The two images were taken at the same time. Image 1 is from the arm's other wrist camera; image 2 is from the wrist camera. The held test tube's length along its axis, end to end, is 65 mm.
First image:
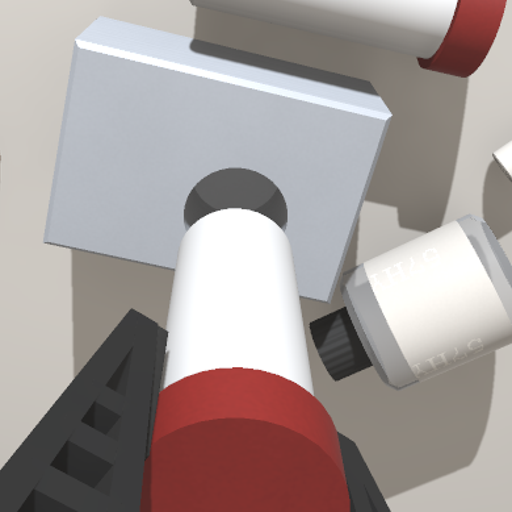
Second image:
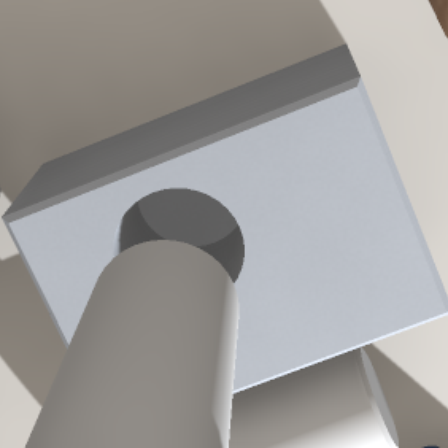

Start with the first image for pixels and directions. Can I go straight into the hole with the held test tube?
Yes. It's lined up and straight, so push it straight in.
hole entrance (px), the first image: [235, 216]
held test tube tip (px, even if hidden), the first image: [235, 259]
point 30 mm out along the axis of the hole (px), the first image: [235, 281]
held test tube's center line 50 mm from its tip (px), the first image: [234, 427]
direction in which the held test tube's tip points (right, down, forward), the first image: [0.00, -0.38, 0.92]
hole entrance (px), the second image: [179, 250]
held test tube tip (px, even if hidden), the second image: [166, 306]
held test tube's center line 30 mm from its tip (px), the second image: [137, 419]
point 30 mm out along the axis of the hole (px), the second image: [158, 334]
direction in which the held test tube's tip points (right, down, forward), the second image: [0.00, -0.21, 0.98]
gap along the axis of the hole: 21.1 mm
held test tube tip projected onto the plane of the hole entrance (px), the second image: [179, 250]
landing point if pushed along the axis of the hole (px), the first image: [235, 216]
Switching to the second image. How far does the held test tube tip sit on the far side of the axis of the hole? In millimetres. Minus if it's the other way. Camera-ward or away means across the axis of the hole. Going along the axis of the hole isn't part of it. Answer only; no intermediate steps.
0.0
